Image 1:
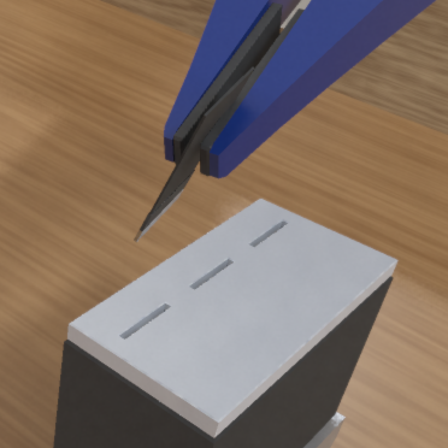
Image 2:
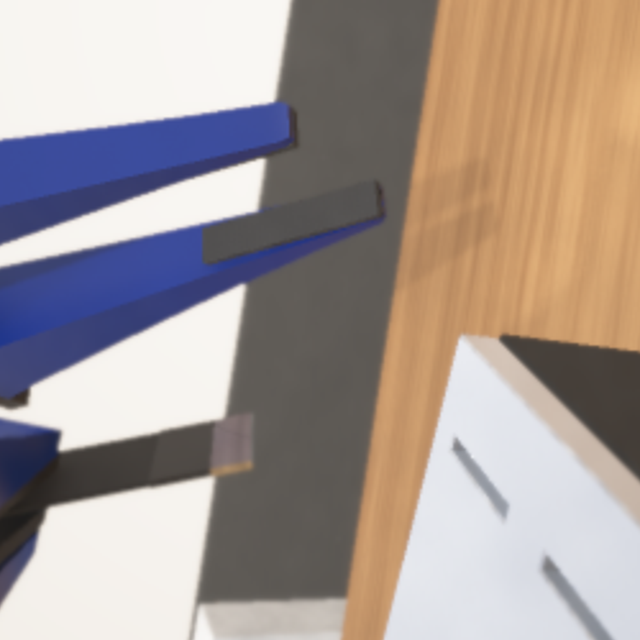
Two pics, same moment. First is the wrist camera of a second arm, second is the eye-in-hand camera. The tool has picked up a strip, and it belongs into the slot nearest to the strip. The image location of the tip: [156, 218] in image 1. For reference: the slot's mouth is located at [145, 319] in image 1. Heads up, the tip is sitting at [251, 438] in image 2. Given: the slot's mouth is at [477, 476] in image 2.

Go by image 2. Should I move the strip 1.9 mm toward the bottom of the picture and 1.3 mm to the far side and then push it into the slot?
No. Swing the strip's rear end 15 deg toward the top of the picture and 18 deg to the near side, pivoting on its tip. Turn it 8 deg clockwise, as seen from its rear end. Then make that move, and guide it straight in.
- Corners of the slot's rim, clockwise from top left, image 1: [119, 334], [165, 302], [171, 305], [125, 338]
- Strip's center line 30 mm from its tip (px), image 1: [209, 126]
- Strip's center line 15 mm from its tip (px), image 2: [105, 467]
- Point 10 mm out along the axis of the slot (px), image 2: [396, 469]
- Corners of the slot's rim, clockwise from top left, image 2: [453, 435], [507, 506], [503, 522], [449, 449]
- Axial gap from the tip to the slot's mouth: 27.2 mm
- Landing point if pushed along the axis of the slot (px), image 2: [483, 459]
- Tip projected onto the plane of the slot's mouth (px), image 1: [139, 314]
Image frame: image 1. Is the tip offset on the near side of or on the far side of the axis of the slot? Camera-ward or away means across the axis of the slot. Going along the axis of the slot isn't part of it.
Far side
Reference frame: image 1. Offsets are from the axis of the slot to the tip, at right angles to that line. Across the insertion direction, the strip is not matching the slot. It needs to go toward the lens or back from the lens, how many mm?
Toward the lens, 1.5 mm.
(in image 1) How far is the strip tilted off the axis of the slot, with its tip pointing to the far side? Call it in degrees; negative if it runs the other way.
20
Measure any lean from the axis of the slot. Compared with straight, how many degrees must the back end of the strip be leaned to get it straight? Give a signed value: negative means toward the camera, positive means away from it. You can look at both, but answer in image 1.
+20°
